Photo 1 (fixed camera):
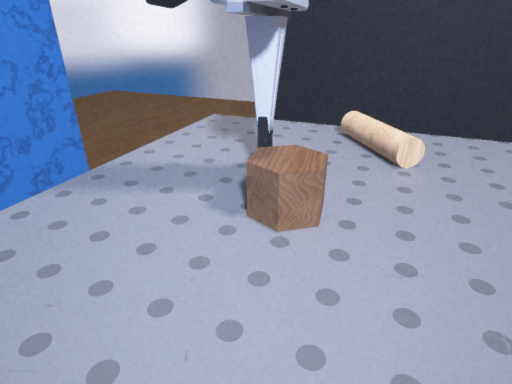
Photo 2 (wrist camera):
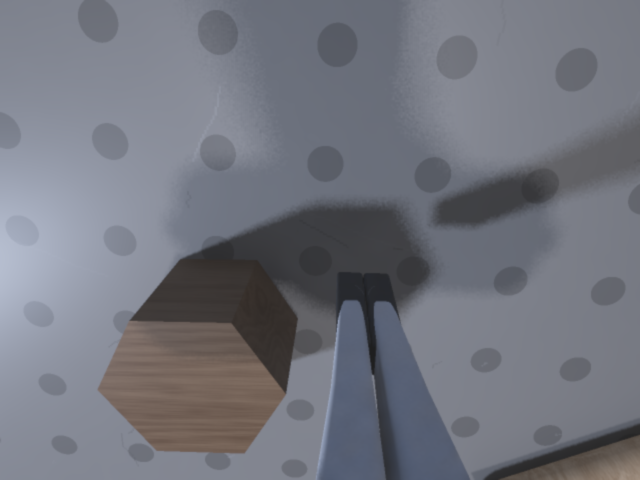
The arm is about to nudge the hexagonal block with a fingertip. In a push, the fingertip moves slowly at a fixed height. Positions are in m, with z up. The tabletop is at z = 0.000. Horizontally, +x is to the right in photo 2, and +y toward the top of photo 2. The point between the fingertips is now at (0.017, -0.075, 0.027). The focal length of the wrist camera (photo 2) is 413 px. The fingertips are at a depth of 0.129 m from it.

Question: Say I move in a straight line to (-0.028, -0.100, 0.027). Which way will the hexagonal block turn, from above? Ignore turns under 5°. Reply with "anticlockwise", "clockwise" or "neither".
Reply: neither

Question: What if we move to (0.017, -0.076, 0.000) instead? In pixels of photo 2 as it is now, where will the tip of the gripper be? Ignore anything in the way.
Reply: (358, 253)

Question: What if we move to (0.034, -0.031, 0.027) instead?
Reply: (432, 143)
